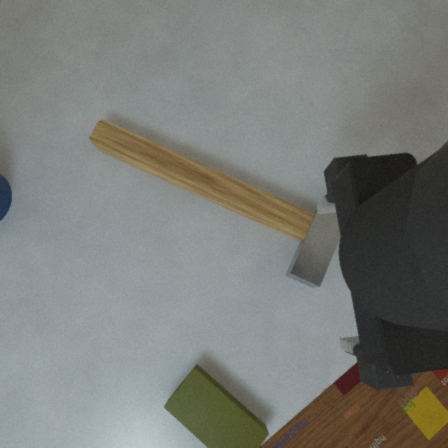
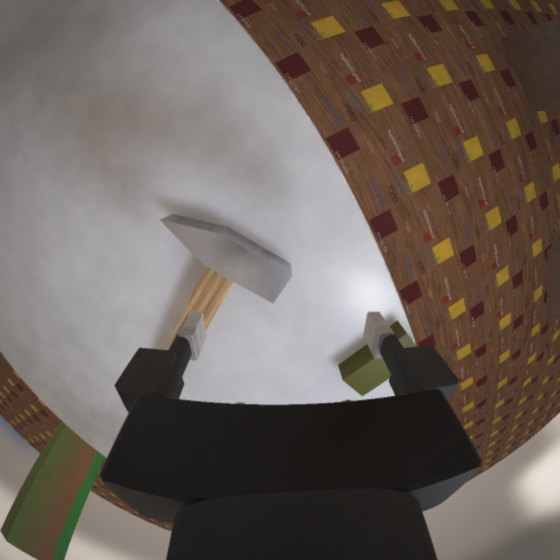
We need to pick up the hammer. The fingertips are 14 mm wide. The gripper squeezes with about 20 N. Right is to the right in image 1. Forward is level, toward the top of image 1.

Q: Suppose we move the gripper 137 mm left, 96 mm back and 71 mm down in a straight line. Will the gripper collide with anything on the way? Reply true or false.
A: false
